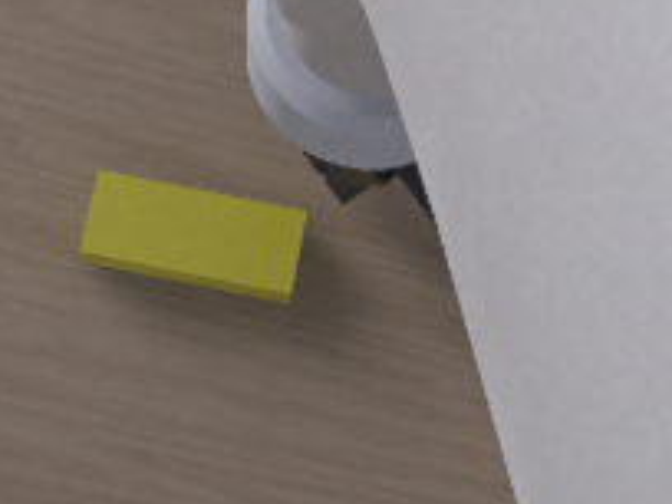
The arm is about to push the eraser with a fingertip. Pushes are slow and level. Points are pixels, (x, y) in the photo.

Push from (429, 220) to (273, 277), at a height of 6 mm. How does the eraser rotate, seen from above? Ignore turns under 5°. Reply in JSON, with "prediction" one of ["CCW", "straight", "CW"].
{"prediction": "CW"}
